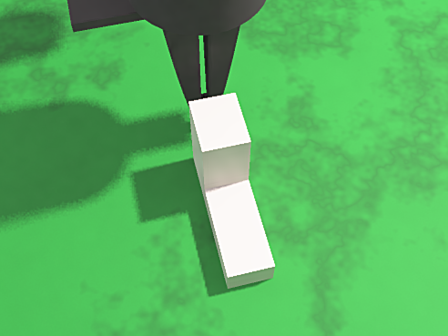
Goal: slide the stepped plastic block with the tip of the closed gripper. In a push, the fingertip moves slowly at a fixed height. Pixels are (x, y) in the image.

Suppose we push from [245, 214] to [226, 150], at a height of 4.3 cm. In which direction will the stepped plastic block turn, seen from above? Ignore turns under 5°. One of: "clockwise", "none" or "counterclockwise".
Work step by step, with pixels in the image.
In the image, it goes mostly up.
The center of mass is at [225, 177]. Projected to the push's height, it's at [225, 157].
The push's line passes through the center of mass.
Pushing up, through the center of mass, slides it with almost no turn.
Answer: none
